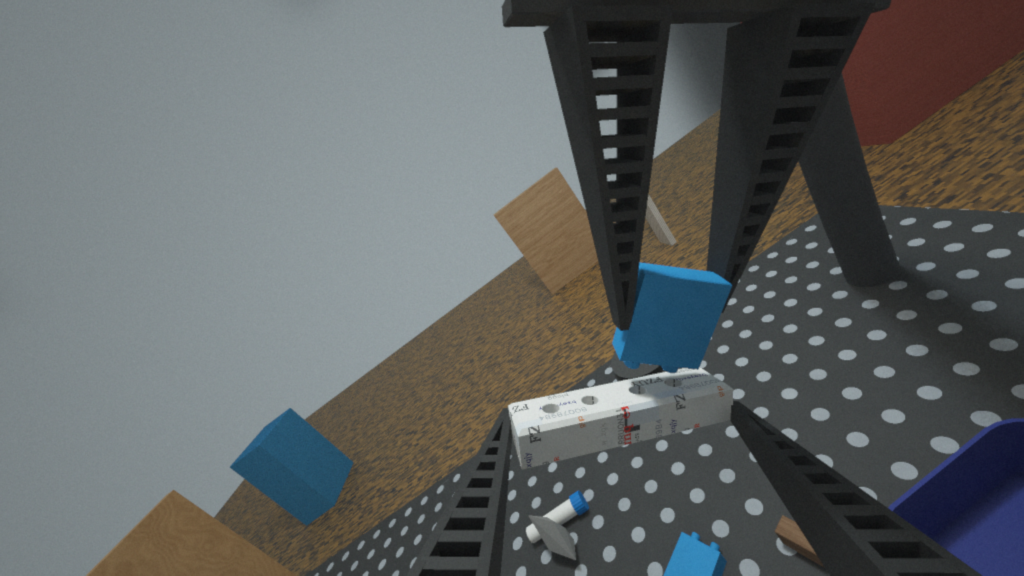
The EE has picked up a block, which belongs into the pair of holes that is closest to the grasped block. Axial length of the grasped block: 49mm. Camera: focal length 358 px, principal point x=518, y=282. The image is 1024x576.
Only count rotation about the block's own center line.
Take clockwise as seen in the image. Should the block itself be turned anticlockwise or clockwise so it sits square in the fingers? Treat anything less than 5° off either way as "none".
anticlockwise
